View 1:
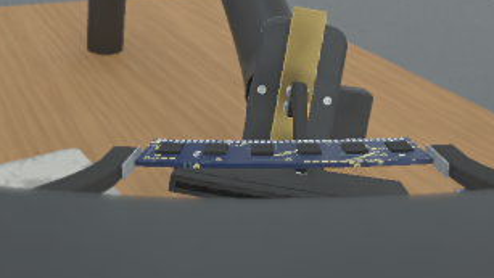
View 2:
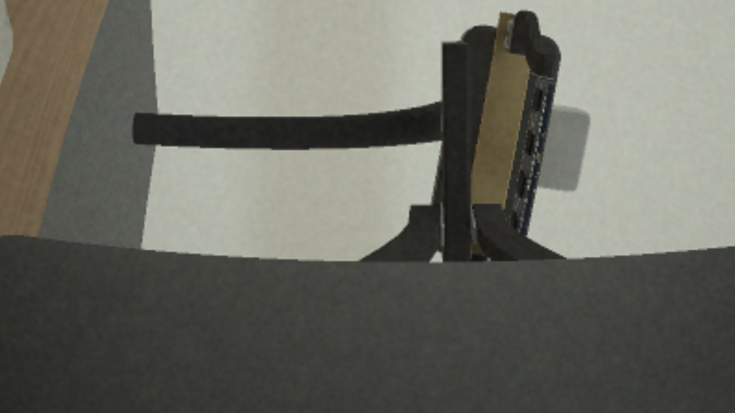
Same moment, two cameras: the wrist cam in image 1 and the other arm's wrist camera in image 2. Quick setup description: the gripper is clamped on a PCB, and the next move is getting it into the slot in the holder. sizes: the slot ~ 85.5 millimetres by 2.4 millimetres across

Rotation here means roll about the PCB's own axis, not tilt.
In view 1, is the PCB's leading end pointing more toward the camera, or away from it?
Away

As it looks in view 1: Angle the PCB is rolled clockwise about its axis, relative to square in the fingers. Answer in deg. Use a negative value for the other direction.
0

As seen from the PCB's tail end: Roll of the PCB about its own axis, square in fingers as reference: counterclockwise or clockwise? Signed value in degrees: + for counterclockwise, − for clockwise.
0
